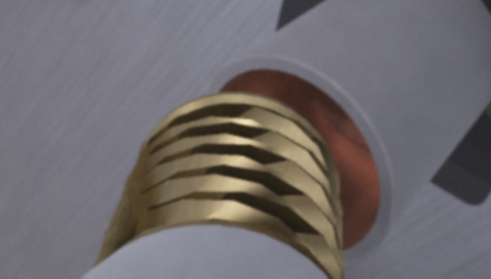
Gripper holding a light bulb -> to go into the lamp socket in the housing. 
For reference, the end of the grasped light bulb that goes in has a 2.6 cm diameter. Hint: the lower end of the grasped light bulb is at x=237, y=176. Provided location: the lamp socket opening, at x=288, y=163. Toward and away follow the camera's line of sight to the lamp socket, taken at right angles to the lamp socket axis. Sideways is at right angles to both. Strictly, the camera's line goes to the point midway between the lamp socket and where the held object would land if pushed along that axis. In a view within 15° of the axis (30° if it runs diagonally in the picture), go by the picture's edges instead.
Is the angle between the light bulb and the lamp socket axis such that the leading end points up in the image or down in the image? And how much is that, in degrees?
Up, 23°
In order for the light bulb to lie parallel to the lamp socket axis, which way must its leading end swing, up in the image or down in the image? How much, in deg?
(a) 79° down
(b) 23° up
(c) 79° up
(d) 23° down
d
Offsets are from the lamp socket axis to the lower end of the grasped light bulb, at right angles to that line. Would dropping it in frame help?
Yes
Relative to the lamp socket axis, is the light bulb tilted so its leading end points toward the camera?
No
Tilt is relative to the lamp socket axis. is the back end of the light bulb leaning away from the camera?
no
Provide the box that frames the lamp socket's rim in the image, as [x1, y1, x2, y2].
[208, 69, 379, 253]
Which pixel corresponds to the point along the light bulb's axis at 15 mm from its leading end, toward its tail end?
x=224, y=258
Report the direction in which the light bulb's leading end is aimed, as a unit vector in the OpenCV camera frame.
[0.00, -0.33, 0.94]
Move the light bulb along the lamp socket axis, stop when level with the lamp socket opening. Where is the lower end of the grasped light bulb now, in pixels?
x=272, y=147
